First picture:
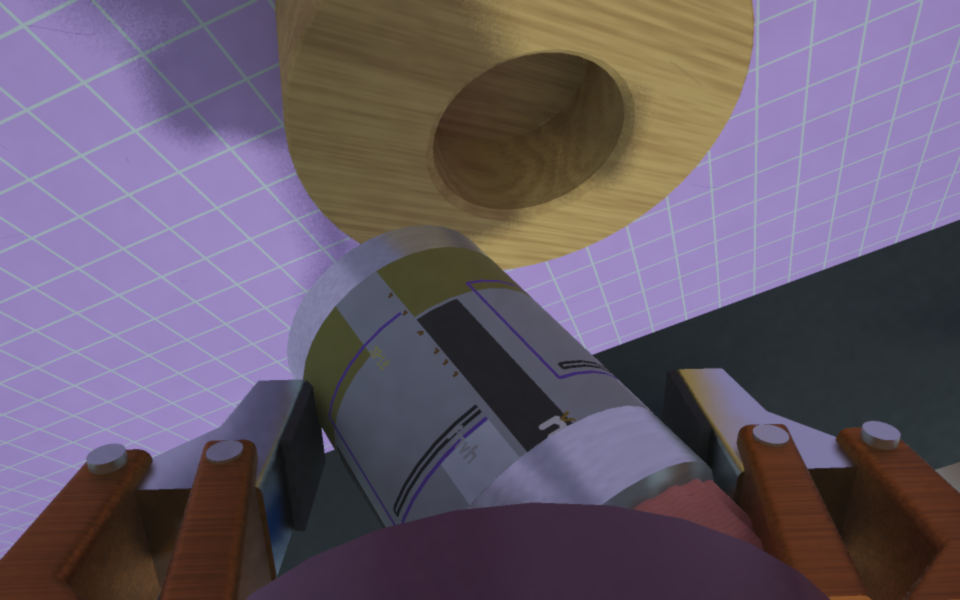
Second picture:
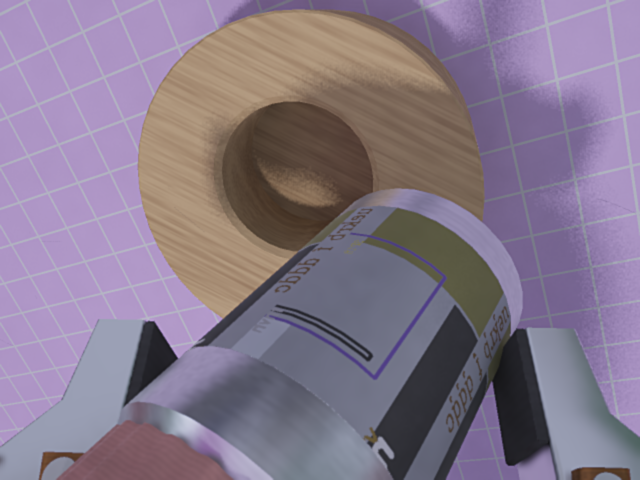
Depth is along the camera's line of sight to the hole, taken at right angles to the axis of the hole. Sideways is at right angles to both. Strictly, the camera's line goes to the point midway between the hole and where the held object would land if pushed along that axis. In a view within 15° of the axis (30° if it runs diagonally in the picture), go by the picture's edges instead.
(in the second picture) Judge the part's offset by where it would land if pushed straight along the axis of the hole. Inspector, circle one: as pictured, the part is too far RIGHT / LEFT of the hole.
Right
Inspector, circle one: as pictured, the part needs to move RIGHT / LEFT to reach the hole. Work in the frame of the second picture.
Left
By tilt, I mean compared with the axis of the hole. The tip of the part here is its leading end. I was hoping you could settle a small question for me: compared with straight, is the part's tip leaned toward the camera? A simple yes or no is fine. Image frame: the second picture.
Yes
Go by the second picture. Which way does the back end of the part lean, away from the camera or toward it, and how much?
Away from the camera, 18 degrees.
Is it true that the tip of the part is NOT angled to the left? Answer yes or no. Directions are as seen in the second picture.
yes
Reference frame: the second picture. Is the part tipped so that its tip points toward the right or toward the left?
Its tip points toward the right.
